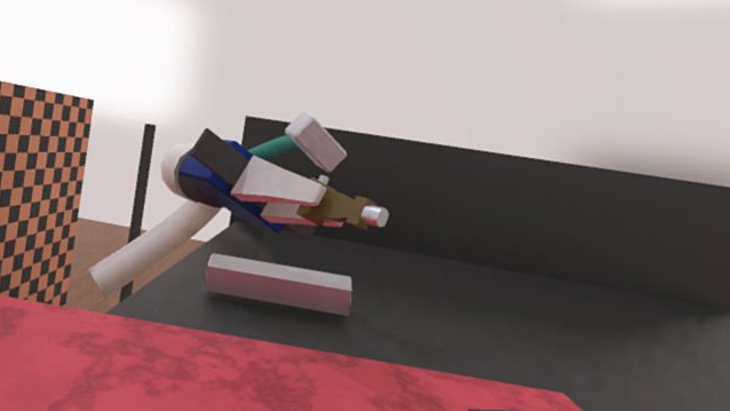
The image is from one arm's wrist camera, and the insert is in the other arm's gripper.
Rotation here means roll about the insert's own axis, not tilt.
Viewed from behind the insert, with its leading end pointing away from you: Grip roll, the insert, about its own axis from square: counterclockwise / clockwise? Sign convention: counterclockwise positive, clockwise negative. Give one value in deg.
-9
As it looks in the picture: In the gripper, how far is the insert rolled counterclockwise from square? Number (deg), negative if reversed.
9
